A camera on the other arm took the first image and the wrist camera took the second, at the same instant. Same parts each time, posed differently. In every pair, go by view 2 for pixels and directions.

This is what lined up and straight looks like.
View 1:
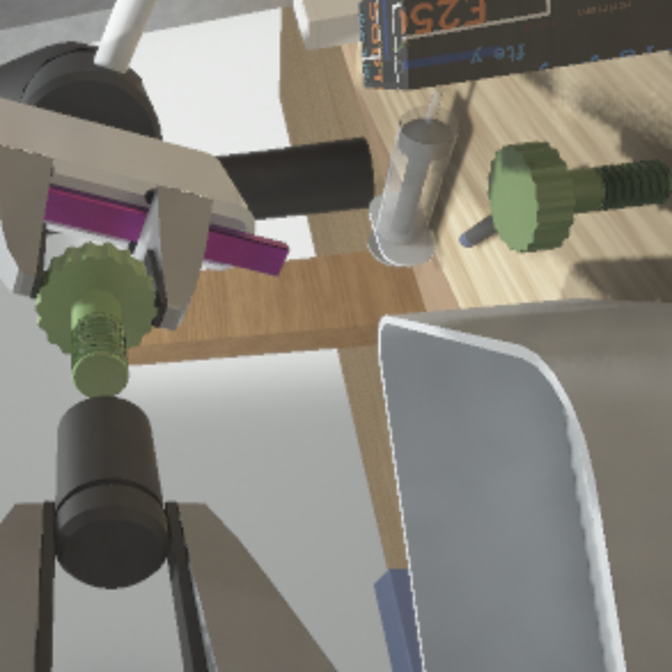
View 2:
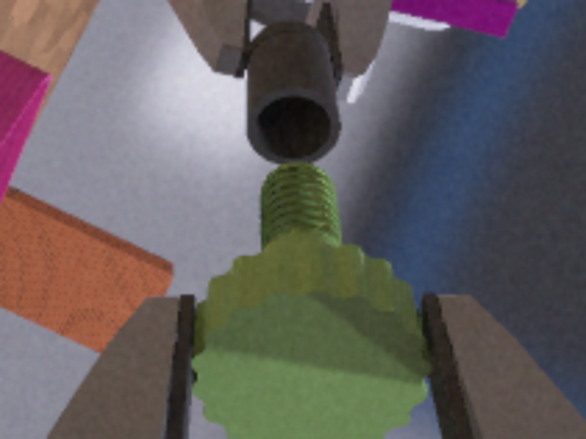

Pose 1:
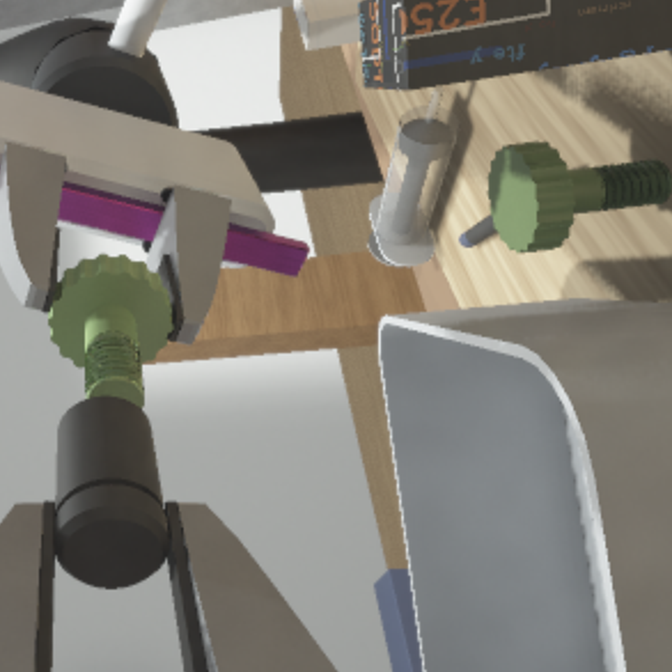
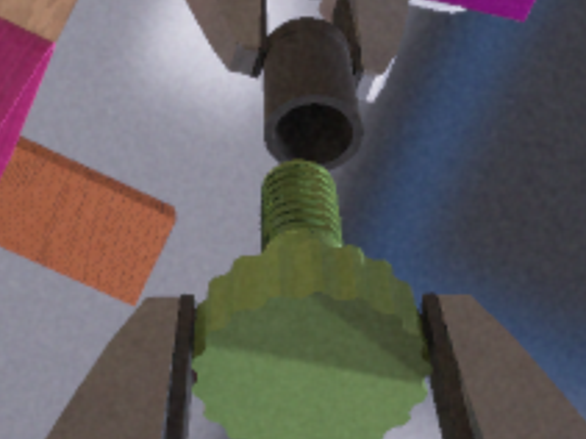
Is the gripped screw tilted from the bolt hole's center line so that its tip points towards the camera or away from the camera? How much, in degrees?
Away, 3 degrees

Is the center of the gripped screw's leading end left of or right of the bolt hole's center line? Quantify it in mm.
Left, 3.2 mm

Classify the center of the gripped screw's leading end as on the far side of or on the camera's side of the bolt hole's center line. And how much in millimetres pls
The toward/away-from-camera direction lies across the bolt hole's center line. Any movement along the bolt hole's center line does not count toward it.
Far side, 0.9 mm

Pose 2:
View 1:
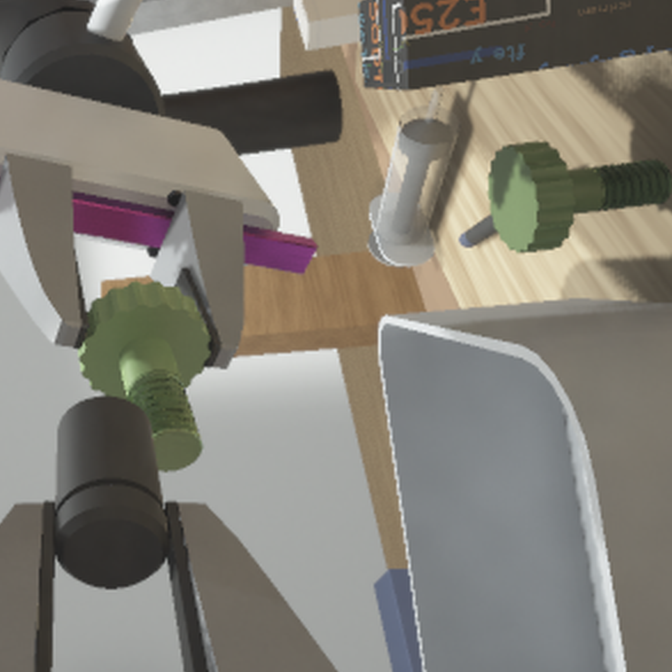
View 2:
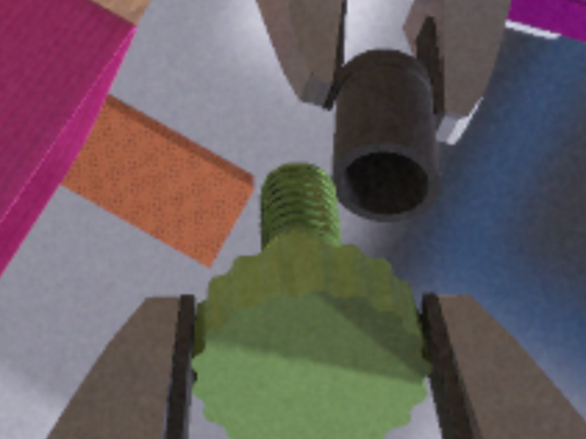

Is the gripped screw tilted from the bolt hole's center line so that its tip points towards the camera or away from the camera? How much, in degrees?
Away, 6 degrees

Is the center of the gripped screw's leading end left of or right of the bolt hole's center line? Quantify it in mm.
Left, 13.5 mm

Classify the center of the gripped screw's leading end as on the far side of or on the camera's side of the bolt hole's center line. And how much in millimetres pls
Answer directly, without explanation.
Far side, 1.8 mm

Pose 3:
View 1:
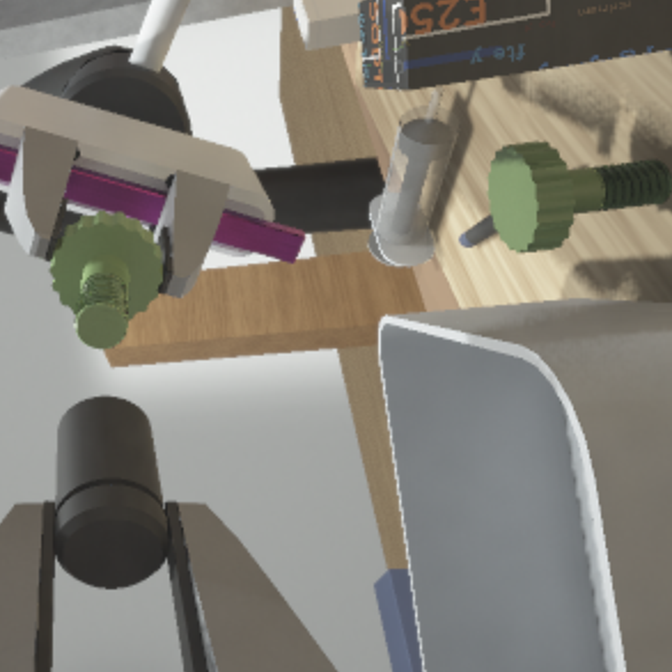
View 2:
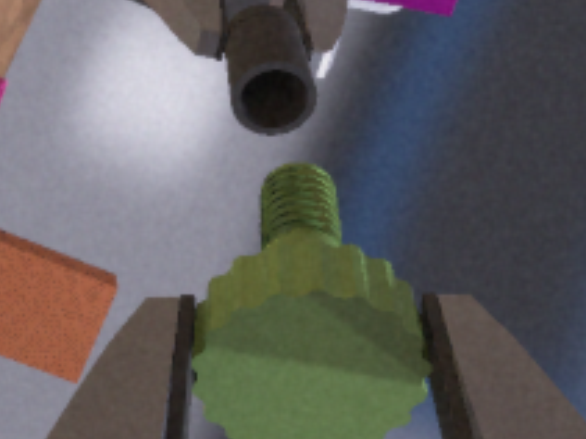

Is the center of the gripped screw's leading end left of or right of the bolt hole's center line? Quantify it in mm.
Right, 0.7 mm

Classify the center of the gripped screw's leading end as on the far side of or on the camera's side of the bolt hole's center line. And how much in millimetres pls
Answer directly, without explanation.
Camera's side, 2.9 mm

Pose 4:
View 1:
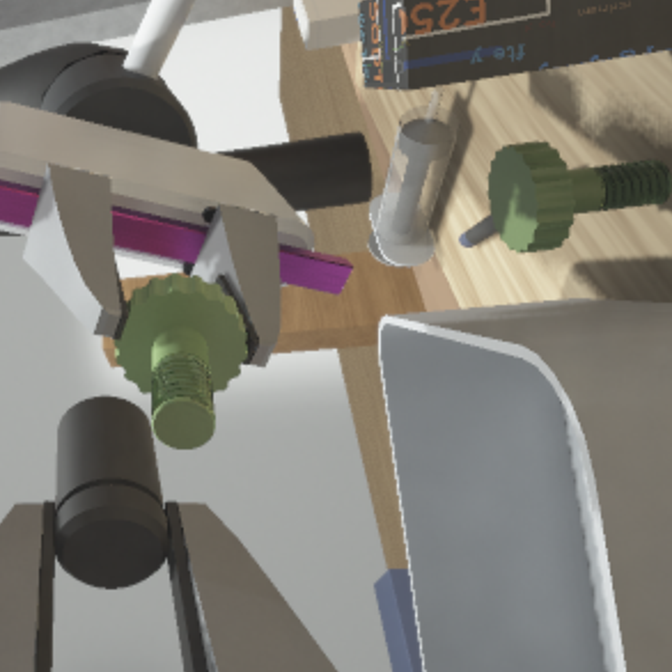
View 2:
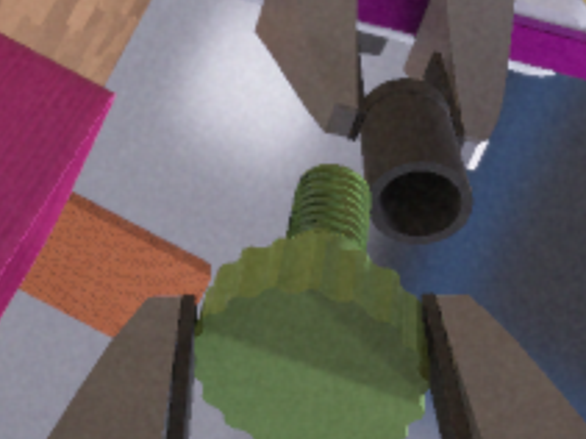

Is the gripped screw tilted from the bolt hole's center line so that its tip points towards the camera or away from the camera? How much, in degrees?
Away, 1 degree

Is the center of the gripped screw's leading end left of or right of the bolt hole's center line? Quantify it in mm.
Left, 13.3 mm

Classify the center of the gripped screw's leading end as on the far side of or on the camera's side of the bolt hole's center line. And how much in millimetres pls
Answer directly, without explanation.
Camera's side, 5.7 mm

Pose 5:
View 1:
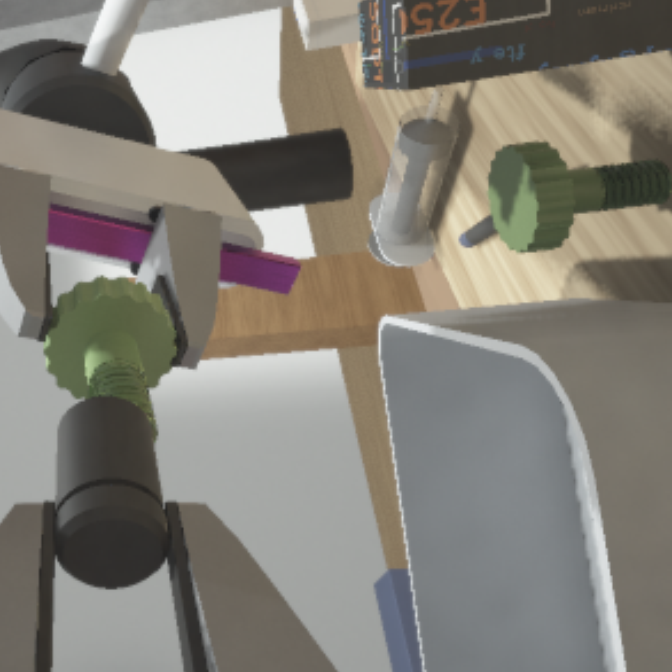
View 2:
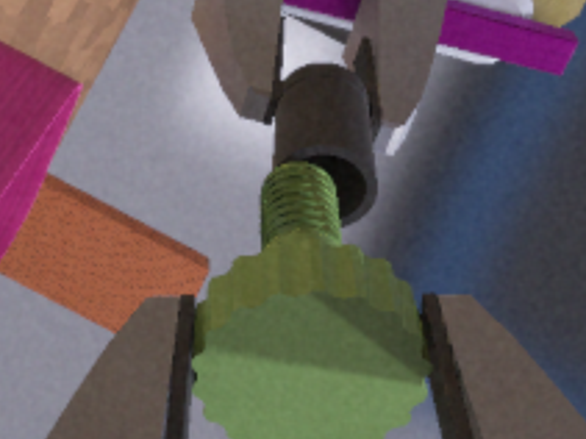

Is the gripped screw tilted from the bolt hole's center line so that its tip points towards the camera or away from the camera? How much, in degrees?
0 degrees

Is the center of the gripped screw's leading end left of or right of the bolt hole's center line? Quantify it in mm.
Left, 4.2 mm
